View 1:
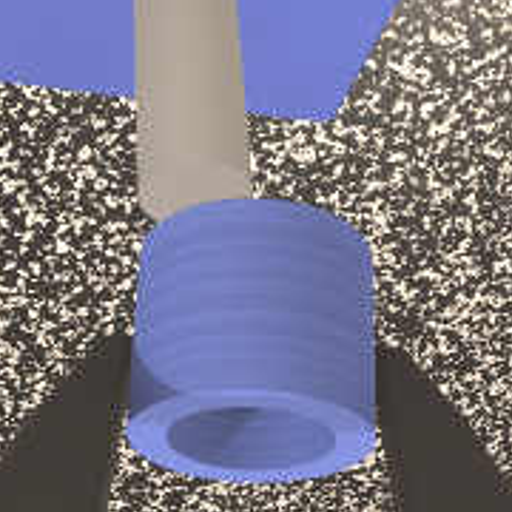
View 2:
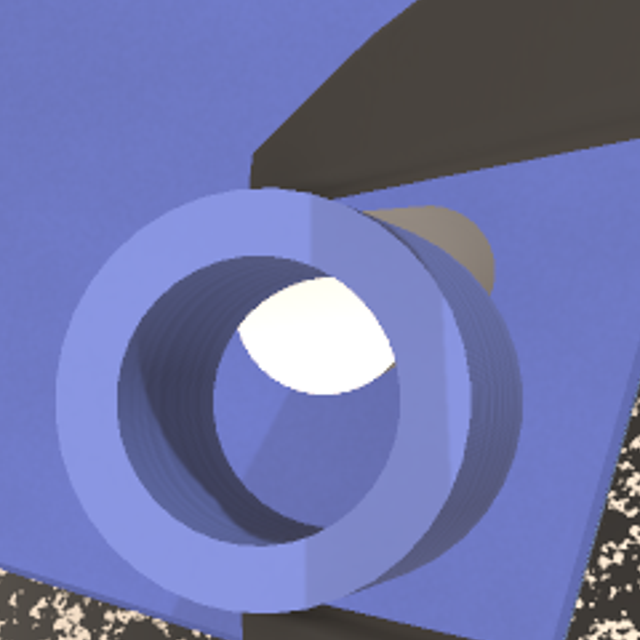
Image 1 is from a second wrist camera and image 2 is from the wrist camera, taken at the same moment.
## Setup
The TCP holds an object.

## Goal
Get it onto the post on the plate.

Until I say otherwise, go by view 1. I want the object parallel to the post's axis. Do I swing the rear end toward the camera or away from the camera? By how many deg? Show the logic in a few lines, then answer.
Leading end at (256, 258)
20 mm back along its center line: (251, 428)
If it were straight, that would be at (271, 423)
The difference has a component of 4.1 px away from the camera
At about 4.17 px/mm, that's 4.1 / 4.17 = 1.0 mm
Its rear end leans asin(1.0 / 20) = 3° that way, so its leading end points toward the camera
Answer: Toward, 3°
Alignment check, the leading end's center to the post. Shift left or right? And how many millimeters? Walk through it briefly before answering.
Leading end at (256, 258), post at (195, 195)
Gap along the axis ≈ 10.9 mm
Pushed straight on, it lands at (249, 179)
Its miss has a component of 54.8 px right
Scale that way ≈ 8.7 px/mm
Offset = 54.8 / 8.7 = 6.3 mm
Answer: Left, 6.3 mm
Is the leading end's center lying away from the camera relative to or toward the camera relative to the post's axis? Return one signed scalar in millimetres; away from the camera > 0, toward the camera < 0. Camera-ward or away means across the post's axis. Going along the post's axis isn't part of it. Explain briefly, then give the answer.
Leading end at (256, 258), post at (195, 195)
Gap along the axis ≈ 10.9 mm
Pushed straight on, it lands at (249, 179)
Its miss has a component of 11.9 px toward the camera
Scale that way ≈ 5.1 px/mm
Offset = 11.9 / 5.1 = 2.3 mm
Answer: -2.3
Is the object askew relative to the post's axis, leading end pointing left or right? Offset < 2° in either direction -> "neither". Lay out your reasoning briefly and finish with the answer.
Leading end at (256, 258)
20 mm back along its center line: (251, 428)
If it were straight, that would be at (271, 423)
The difference has a component of 20.7 px left
At about 9.76 px/mm, that's 20.7 / 9.76 = 2.1 mm
Its rear end leans asin(2.1 / 20) = 6° that way, so its leading end points right
Answer: Right
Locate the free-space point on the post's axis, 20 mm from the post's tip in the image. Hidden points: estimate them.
(205, 346)
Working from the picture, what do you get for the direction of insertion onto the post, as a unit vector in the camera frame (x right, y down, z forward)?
[-0.10, -0.85, 0.52]
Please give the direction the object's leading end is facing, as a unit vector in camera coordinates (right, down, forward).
[0.01, -0.88, 0.48]
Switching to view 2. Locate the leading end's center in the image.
(335, 402)
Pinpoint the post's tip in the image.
(323, 305)
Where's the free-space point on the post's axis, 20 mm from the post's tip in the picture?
(269, 322)
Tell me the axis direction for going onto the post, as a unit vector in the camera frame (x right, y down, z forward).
[0.34, -0.11, 0.93]
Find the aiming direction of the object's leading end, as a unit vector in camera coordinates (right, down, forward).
[0.39, 0.00, 0.92]
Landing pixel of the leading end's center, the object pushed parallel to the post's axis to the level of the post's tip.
(359, 387)
